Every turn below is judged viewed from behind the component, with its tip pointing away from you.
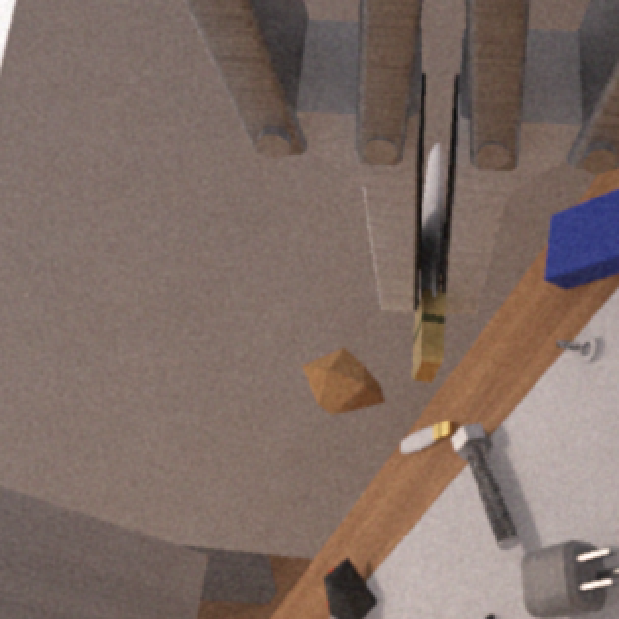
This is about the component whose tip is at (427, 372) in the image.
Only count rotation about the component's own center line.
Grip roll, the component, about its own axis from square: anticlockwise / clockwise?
Anticlockwise

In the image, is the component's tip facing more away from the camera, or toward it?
Toward

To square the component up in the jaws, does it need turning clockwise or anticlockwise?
Clockwise
